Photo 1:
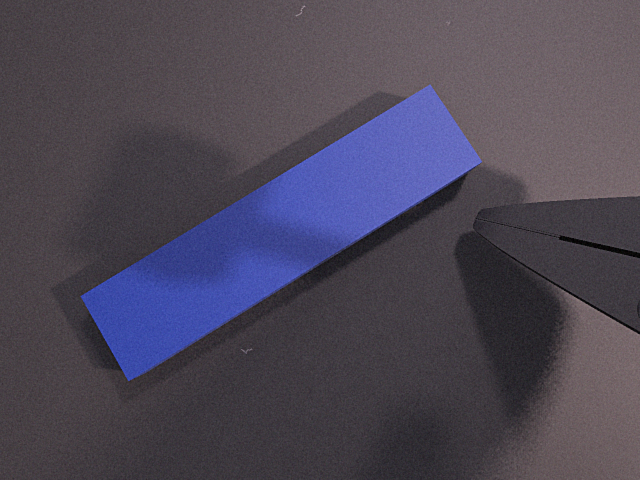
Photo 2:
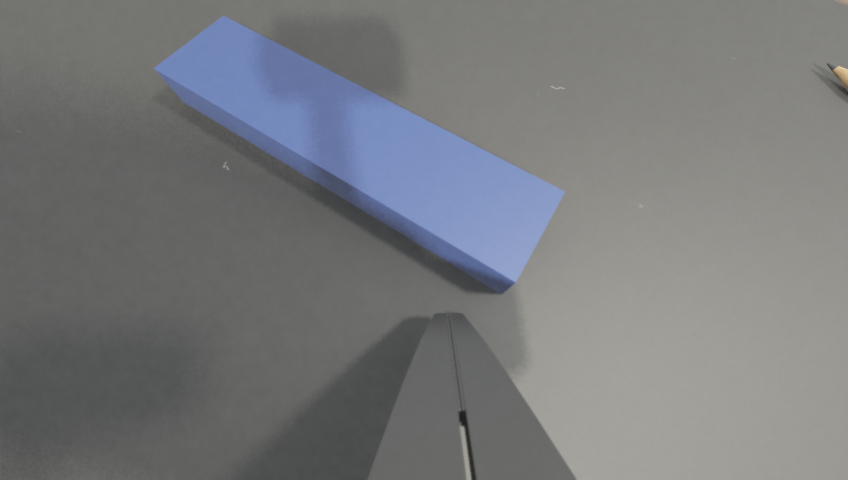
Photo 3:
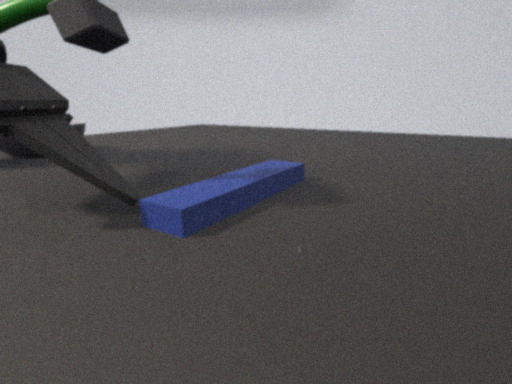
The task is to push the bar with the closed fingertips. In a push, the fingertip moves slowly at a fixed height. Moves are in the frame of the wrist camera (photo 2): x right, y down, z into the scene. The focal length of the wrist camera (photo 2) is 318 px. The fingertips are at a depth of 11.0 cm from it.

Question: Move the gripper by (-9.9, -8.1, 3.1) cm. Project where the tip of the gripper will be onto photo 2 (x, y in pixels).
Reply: (218, 117)

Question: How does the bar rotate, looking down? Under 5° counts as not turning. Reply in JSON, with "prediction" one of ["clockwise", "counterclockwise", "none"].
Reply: {"prediction": "none"}
